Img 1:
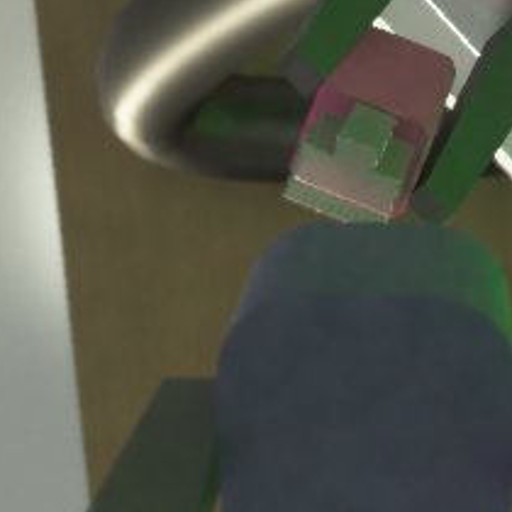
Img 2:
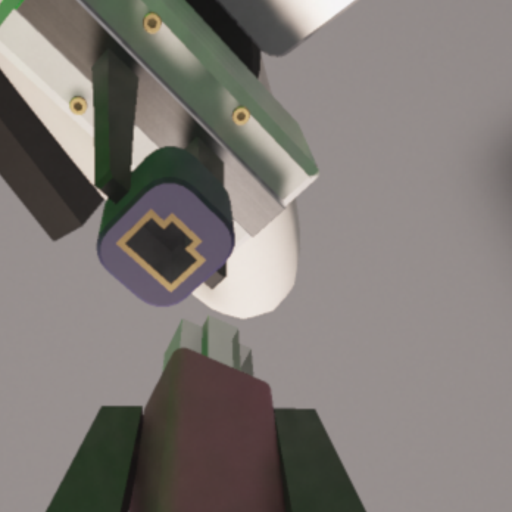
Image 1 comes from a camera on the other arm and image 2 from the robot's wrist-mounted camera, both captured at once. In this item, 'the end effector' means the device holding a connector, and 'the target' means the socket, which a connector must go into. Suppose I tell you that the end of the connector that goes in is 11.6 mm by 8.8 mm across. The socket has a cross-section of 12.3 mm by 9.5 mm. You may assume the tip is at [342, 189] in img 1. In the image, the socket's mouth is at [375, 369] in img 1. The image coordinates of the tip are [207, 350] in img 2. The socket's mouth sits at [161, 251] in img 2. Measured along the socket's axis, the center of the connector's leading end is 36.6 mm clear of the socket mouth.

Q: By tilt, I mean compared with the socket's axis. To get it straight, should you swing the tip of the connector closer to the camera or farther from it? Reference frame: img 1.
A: closer

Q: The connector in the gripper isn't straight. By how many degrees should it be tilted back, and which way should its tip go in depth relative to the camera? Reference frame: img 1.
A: 3°, tip toward the camera
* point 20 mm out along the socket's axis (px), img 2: [159, 301]
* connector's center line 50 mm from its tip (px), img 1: [395, 86]

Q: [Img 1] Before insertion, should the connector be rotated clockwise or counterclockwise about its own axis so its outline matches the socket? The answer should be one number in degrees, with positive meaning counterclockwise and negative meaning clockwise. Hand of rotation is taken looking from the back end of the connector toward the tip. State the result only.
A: -20

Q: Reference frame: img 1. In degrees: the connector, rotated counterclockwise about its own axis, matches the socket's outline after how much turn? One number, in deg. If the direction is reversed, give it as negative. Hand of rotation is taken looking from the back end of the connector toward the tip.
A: -20
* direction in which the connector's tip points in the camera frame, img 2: [0.05, -0.50, 0.86]
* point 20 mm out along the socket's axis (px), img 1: [383, 292]

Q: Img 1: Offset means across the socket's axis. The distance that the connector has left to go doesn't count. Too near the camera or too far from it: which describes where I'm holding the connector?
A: Too near the camera.

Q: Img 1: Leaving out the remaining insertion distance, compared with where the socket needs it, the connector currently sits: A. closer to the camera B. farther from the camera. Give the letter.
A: A
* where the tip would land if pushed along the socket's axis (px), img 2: [202, 249]
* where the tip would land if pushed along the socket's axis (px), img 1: [314, 303]
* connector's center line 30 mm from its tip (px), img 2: [205, 461]

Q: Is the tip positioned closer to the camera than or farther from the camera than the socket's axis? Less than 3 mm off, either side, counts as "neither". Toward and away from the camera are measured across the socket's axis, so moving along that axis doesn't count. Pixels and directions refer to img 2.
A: neither

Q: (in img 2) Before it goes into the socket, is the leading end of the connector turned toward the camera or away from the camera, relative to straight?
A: away
